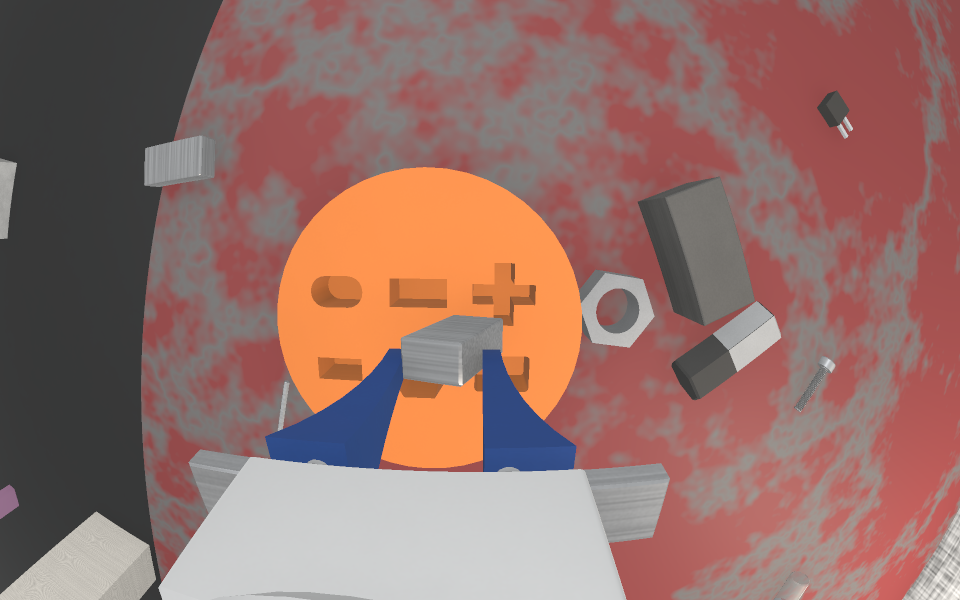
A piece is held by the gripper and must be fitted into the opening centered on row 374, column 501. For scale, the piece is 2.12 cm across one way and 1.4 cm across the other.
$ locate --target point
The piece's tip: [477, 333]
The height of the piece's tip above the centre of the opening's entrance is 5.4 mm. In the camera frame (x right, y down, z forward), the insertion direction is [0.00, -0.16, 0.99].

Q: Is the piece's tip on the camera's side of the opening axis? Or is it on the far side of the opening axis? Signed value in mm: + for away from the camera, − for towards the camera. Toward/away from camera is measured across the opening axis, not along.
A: -19.8
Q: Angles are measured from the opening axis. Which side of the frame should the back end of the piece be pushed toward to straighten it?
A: Right
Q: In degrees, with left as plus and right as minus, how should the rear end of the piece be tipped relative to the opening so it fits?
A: -20°
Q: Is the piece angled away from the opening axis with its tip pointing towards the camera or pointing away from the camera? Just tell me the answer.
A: Away
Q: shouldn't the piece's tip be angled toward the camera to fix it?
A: yes
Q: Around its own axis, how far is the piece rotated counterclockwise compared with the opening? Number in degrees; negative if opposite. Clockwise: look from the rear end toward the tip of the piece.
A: 1
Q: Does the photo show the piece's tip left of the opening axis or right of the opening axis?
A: Left
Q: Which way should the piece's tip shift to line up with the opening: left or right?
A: Right
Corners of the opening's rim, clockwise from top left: [474, 355], [529, 356], [528, 391], [474, 391]
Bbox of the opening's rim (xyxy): [474, 355, 529, 391]
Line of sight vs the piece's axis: 24°
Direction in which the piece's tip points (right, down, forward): [0.35, -0.14, 0.93]
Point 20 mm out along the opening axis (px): [504, 391]
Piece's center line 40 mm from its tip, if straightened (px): [477, 363]
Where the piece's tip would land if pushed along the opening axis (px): [477, 330]
